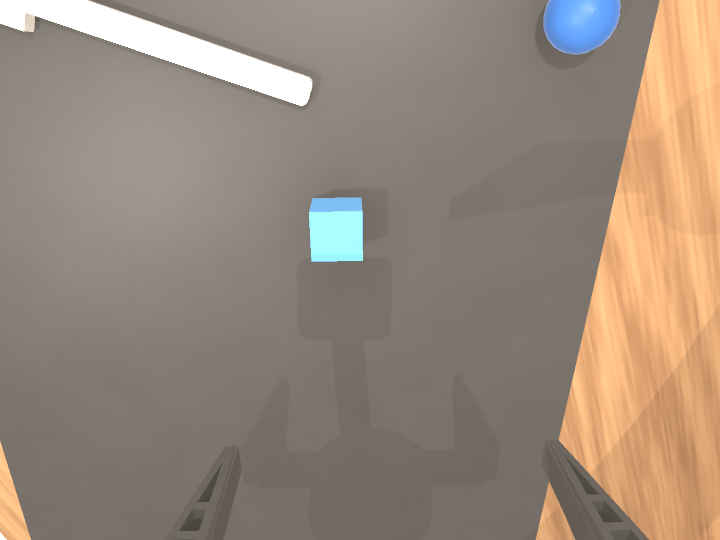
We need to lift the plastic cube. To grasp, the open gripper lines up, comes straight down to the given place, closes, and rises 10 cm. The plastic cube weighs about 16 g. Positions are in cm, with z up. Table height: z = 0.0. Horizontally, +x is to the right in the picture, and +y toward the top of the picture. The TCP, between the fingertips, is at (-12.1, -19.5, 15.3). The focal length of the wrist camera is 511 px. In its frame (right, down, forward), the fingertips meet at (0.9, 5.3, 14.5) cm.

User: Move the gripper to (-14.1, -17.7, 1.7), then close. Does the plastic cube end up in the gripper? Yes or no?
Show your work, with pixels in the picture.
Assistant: Open fingertips: (252, 236) and (418, 234)
Their height above the table: 1.7 cm
Way in: clear.
The fingers overlap it by 1.0 cm from their tips.
Width at the pads: 2.5 cm
Once gripped, the pads press on it head-on.
Weight: about 16 g
Center of mass: (337, 228), 0.3 cm horizontally from the middle of where it's gripped
The pads can hold that.
Answer: Yes
